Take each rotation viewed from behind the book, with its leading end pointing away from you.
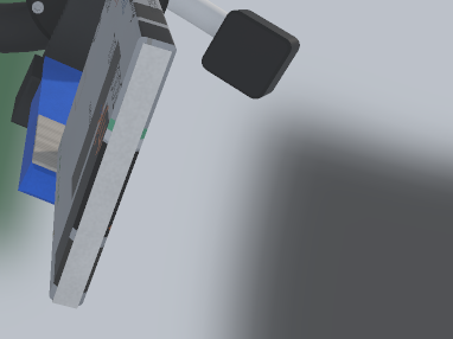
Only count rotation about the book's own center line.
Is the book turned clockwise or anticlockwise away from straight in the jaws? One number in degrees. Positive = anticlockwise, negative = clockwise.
-7.4
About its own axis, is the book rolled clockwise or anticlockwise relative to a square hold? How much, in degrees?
7.4° clockwise
